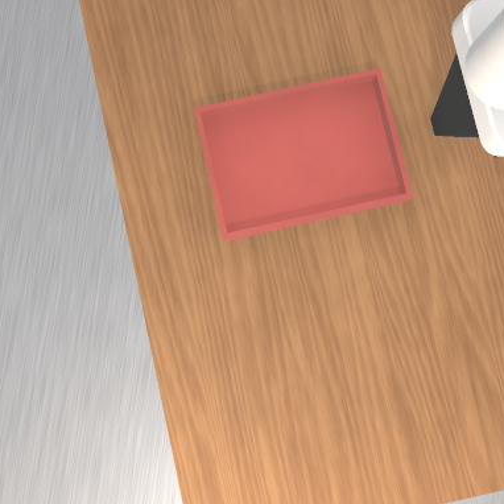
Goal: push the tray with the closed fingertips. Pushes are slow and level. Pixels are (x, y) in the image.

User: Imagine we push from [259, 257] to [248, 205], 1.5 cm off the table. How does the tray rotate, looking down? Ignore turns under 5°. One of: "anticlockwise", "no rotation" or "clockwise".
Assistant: clockwise
